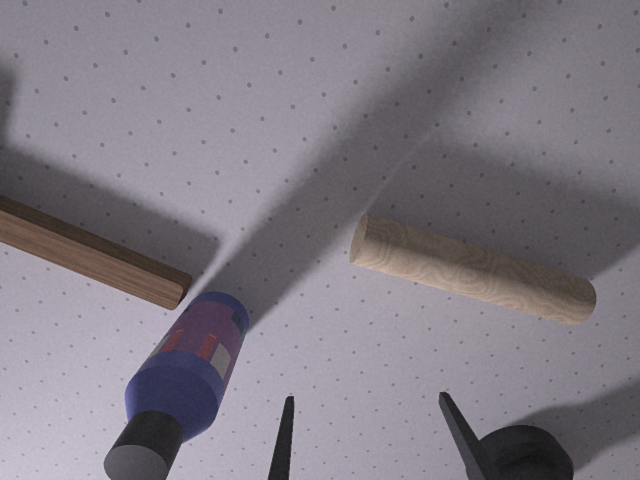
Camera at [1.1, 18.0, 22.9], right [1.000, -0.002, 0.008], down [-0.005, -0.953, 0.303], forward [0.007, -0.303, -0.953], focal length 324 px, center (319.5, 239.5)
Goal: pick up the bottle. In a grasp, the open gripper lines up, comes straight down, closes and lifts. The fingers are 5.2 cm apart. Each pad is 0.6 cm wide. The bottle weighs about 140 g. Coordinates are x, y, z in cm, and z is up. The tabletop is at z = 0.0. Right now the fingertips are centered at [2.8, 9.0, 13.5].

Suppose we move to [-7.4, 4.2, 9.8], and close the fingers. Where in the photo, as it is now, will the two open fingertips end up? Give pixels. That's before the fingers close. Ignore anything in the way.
[101, 421] and [202, 418]

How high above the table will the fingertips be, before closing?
9.8 cm

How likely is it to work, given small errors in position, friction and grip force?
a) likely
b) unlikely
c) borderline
a

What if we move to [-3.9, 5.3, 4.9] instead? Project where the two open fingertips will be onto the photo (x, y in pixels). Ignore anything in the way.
[200, 344] and [280, 341]

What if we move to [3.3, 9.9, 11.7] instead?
[307, 348] and [435, 344]

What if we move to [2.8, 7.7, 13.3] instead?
[295, 423] and [433, 419]

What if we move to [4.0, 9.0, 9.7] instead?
[324, 337] and [434, 334]
